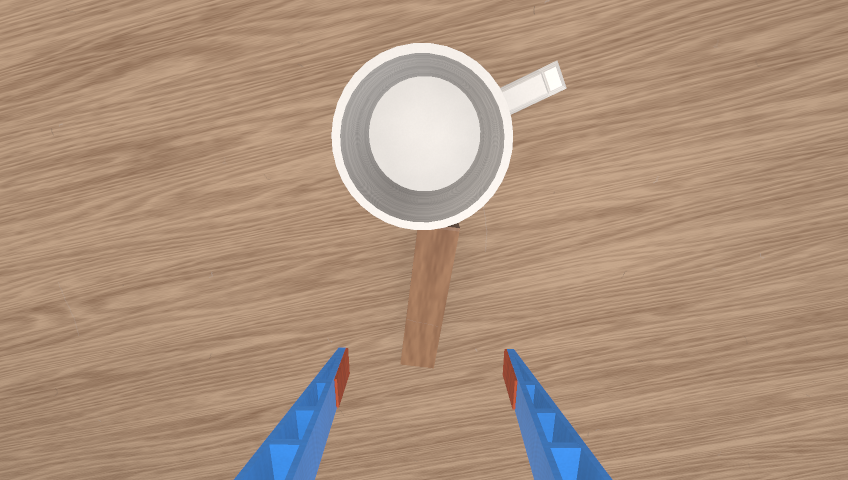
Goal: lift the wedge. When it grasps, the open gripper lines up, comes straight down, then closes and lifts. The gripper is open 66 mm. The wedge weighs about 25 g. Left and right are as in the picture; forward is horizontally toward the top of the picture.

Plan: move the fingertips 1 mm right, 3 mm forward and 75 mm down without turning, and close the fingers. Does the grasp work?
No.
